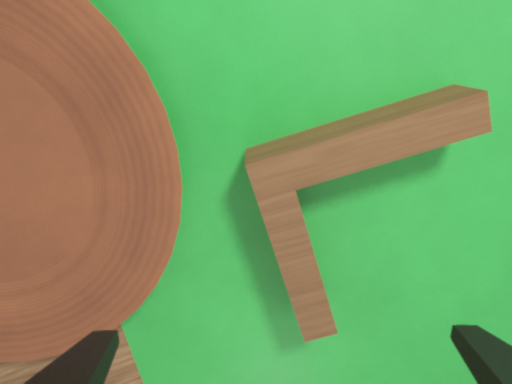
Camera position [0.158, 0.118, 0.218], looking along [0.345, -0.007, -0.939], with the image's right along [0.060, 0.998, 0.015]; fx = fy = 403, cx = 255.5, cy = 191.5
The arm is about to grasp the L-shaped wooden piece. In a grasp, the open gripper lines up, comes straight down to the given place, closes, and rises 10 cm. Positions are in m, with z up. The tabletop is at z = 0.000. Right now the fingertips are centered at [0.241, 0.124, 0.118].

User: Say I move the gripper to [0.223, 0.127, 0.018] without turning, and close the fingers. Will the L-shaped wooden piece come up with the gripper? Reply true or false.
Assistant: true
